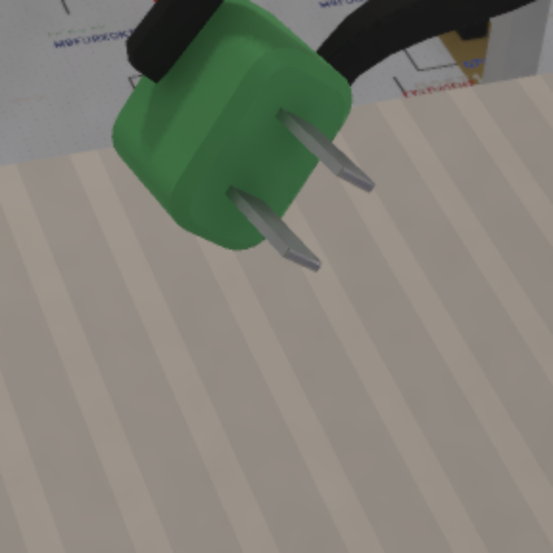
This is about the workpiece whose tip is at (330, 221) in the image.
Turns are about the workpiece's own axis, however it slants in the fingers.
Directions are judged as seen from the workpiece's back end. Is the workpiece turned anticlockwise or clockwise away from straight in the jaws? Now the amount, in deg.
Clockwise, 5°
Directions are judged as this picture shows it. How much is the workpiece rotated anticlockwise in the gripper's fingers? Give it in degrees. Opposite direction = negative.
5
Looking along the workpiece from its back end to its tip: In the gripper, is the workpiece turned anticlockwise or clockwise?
Clockwise
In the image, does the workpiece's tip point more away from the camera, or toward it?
Toward
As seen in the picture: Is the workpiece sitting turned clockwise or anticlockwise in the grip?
Anticlockwise
